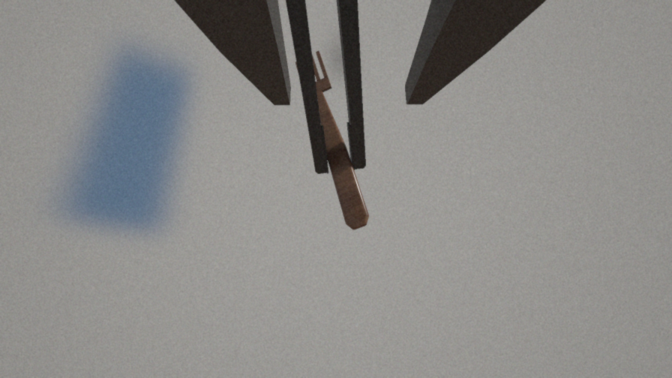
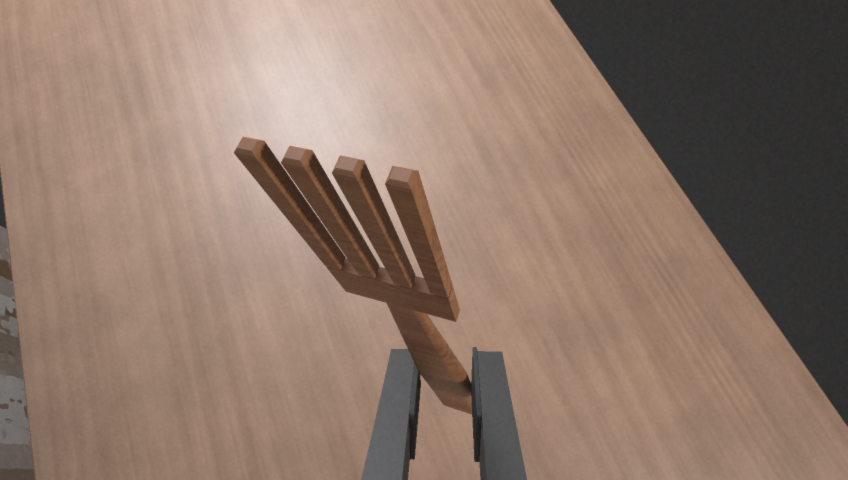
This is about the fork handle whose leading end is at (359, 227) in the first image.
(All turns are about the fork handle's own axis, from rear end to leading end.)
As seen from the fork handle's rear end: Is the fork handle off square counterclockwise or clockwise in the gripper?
clockwise

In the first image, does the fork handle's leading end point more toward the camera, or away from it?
toward

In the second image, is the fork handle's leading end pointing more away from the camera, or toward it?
away

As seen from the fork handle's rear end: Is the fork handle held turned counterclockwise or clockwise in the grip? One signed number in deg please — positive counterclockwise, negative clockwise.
-16.6
